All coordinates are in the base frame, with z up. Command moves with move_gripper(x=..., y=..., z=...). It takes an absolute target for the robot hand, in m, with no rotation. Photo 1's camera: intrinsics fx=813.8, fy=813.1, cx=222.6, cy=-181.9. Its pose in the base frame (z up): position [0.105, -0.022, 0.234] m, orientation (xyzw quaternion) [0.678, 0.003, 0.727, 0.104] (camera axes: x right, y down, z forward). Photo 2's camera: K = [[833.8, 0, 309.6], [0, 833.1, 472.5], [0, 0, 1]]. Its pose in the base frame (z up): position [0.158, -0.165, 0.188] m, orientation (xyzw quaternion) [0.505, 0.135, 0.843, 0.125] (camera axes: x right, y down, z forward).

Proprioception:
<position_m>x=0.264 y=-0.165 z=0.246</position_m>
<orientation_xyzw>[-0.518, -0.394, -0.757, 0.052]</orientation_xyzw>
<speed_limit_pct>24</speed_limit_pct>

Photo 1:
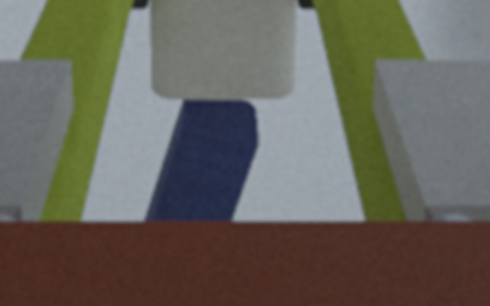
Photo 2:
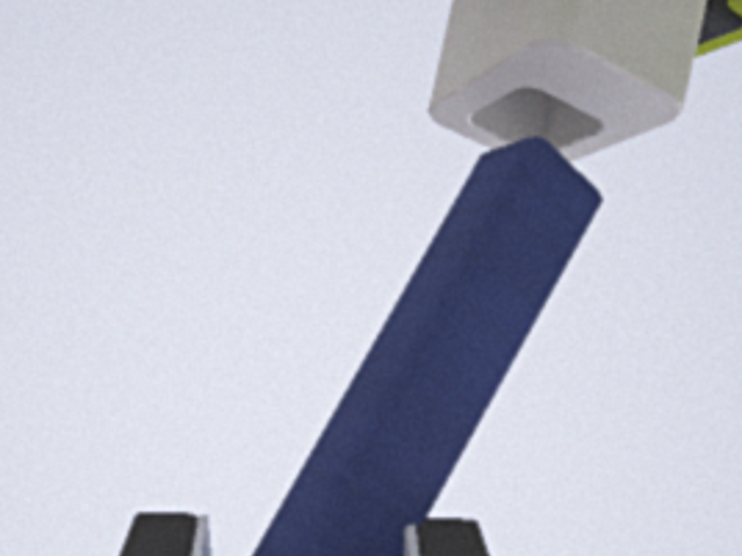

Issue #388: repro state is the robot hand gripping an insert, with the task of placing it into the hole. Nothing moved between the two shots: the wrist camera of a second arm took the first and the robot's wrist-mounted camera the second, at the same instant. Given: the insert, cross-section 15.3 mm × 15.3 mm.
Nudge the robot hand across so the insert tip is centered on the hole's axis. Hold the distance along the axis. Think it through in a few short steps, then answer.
Now at x=0.264 y=-0.165 z=0.246
Move by x=0.006 y=0.000 z=0.001
x: 0.264 + 0.006 = 0.270
y: -0.165 + 0.000 = -0.165
z: 0.246 + 0.001 = 0.247
Final answer: move_gripper(x=0.270, y=-0.165, z=0.247)
